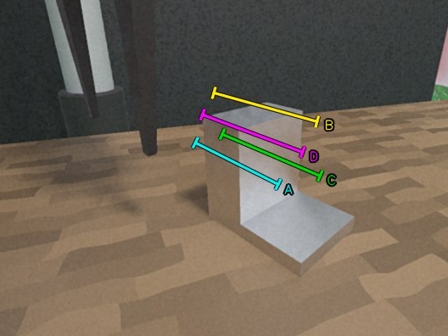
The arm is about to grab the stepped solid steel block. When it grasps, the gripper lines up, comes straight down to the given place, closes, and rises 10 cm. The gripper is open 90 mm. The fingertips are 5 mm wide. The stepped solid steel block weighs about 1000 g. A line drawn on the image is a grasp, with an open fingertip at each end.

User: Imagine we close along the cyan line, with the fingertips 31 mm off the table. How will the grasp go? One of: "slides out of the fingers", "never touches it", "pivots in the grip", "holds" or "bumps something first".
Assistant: holds
